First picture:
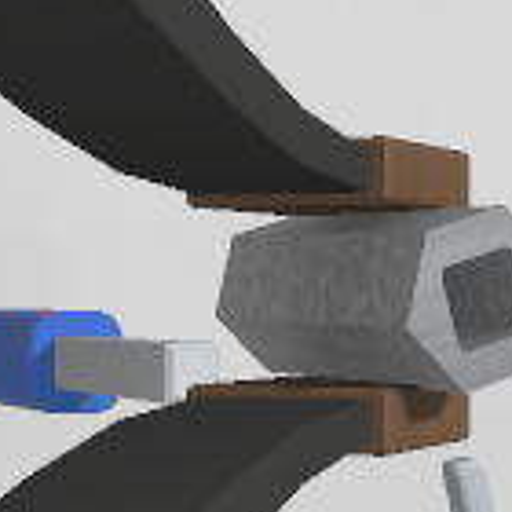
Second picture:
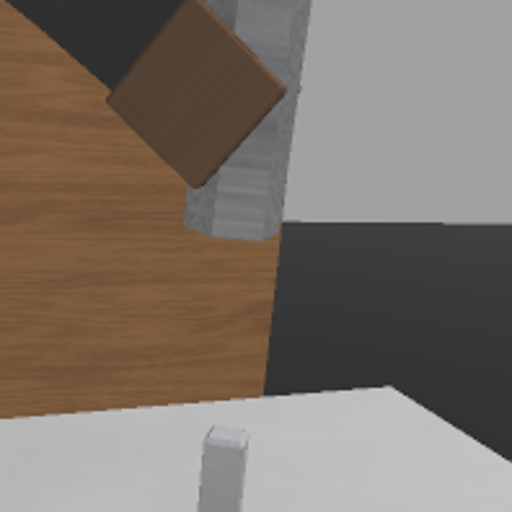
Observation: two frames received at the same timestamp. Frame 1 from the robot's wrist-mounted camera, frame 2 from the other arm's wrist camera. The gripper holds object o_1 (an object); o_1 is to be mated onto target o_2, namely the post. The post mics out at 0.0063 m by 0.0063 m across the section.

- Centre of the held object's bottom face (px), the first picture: (283, 292)
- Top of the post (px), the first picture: (194, 373)
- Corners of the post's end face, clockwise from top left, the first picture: (171, 348), (216, 348), (217, 398), (171, 399)
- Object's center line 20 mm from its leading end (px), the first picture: (394, 296)
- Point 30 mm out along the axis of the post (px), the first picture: (318, 385)
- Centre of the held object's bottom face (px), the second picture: (231, 230)
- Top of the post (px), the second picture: (227, 433)
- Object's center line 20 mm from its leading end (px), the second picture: (248, 92)
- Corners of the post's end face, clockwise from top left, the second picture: (213, 424), (246, 429), (240, 442), (207, 437)
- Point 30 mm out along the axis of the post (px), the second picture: (245, 242)
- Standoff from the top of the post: 2.99 cm
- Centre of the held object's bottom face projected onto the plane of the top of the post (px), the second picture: (215, 410)
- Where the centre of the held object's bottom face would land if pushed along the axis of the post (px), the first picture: (163, 292)
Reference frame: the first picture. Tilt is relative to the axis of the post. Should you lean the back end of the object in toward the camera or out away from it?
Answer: toward
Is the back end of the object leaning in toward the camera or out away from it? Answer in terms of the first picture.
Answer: away
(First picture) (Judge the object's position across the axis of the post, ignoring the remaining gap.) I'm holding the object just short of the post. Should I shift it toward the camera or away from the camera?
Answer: I should shift it away from the camera.
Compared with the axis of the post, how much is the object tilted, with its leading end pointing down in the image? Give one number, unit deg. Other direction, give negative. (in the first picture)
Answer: -0.9
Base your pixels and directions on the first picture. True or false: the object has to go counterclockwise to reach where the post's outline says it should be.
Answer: False.
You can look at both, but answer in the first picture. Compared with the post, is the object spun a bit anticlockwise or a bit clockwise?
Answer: anticlockwise
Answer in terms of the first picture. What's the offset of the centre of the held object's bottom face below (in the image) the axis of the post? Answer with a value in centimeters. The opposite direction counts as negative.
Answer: -0.83
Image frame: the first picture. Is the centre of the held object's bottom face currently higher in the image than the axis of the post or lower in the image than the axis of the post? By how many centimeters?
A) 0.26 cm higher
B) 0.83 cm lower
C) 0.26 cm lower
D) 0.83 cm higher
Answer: D
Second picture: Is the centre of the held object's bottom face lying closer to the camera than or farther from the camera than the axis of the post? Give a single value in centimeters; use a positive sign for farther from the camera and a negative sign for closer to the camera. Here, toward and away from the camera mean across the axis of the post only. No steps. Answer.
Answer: +0.90
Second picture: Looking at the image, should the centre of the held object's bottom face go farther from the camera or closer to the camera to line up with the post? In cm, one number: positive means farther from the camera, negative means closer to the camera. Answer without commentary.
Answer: -0.90
